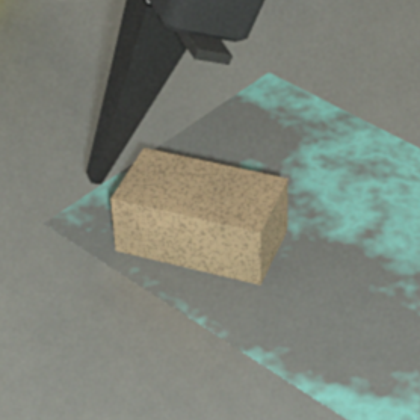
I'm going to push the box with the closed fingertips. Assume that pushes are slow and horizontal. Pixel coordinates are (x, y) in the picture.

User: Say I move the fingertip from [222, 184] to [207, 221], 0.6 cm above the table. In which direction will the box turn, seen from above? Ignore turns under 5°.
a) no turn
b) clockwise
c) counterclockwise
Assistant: a
